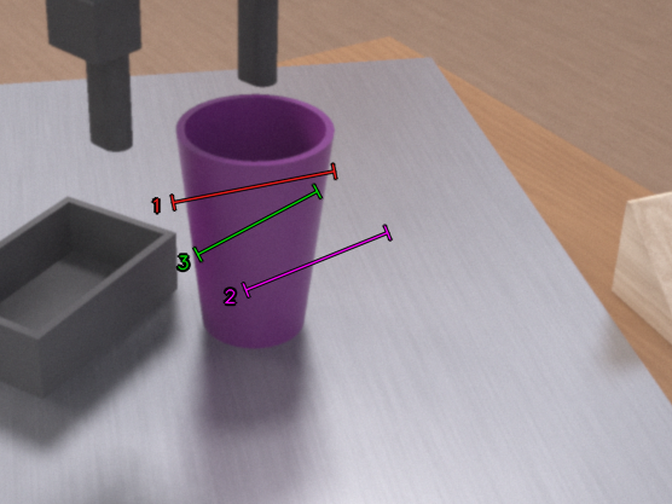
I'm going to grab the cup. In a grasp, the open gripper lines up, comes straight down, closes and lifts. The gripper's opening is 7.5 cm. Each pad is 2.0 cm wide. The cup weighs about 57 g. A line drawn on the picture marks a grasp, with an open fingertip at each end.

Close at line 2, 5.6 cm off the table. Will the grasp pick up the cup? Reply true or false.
false
